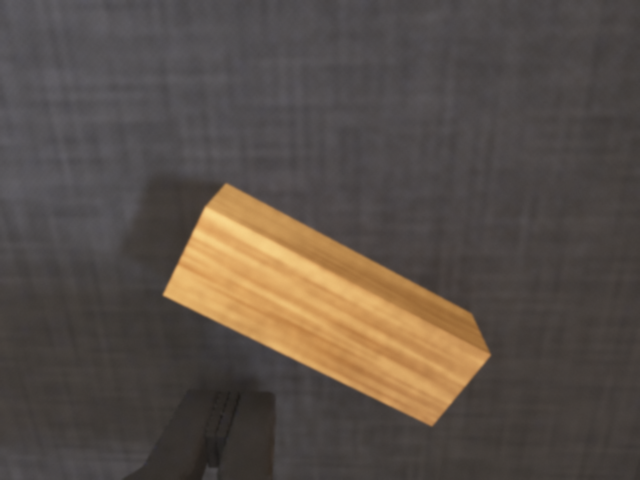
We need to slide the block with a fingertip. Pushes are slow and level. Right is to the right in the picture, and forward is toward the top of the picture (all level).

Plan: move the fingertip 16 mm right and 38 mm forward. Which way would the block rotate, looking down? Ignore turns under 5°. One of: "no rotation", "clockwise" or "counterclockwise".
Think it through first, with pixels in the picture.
The push goes from (231, 406) to (290, 276).
In the picture, it goes mostly up.
The center of mass is at (329, 305). Projected to the push's height, it's at (329, 298).
The push's line passes left of the center of mass.
Pushing up, left of the center of mass, turns it clockwise.
Answer: clockwise
